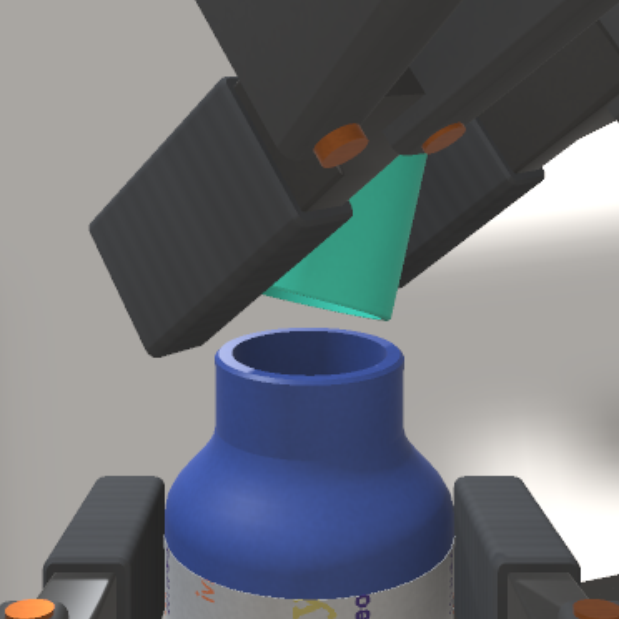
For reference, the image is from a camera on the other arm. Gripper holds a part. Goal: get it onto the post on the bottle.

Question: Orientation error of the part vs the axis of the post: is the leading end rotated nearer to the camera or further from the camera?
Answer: nearer

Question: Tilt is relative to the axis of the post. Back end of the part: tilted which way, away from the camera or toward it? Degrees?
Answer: Away from the camera, 16°

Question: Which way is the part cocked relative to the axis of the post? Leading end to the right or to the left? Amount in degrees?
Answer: left, 13°

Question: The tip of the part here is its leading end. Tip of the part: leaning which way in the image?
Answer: Left

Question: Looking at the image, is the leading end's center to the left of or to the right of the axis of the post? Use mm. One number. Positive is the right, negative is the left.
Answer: -3.5

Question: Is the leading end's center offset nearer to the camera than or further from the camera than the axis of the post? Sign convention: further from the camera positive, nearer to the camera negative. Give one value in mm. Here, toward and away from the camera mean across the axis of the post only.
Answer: -4.2

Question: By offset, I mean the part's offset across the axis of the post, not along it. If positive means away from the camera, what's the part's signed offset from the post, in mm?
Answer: -4.2 mm
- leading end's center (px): (283, 295)
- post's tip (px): (309, 351)
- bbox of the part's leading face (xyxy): [177, 269, 390, 321]
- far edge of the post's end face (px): (308, 327)
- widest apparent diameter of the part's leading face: 219 px
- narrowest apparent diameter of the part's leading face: 9 px
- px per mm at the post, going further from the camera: 2.1
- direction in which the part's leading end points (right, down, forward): [-0.23, 0.96, -0.17]
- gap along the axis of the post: 8.9 mm
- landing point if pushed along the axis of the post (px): (284, 360)
